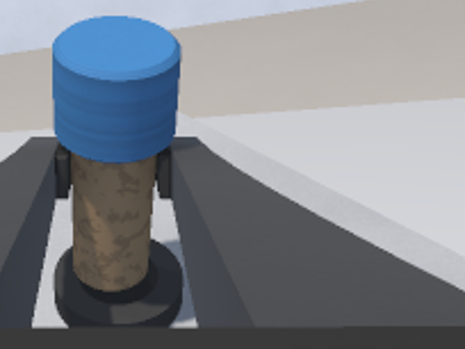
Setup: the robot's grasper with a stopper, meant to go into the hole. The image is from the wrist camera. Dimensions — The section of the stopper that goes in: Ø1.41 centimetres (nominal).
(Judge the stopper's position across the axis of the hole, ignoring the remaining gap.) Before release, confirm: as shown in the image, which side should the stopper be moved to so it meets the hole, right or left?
Right
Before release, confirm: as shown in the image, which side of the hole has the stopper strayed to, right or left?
Left
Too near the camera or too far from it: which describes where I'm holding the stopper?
Too near the camera.
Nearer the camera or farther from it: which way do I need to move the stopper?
Farther from it.
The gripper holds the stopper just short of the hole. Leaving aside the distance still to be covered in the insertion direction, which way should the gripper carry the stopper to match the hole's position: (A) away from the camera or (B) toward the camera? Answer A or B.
A
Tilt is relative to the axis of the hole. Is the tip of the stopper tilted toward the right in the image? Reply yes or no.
no
